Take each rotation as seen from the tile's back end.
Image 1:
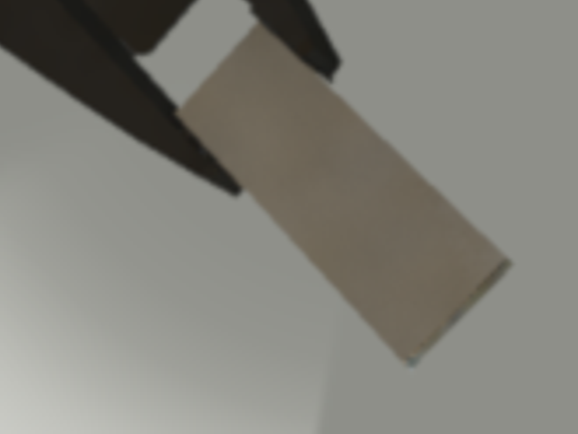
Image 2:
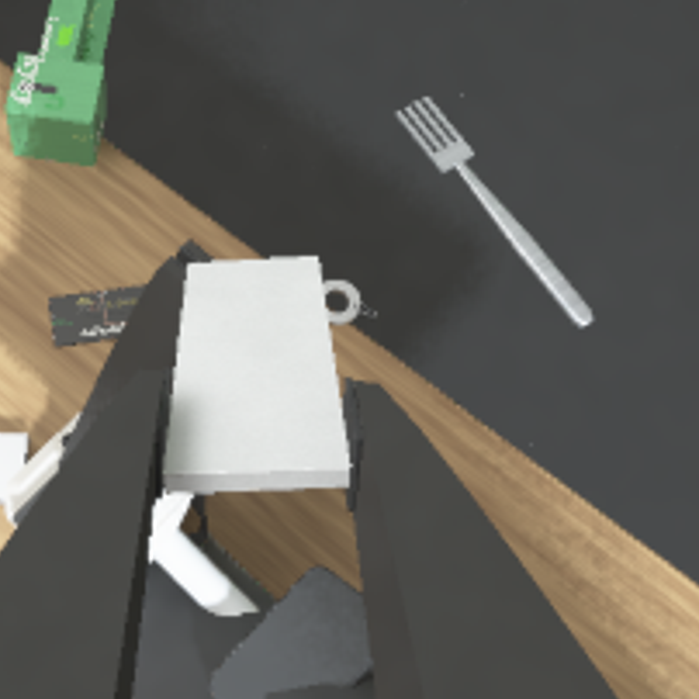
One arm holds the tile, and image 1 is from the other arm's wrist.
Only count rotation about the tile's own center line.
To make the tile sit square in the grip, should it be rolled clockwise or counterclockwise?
Clockwise
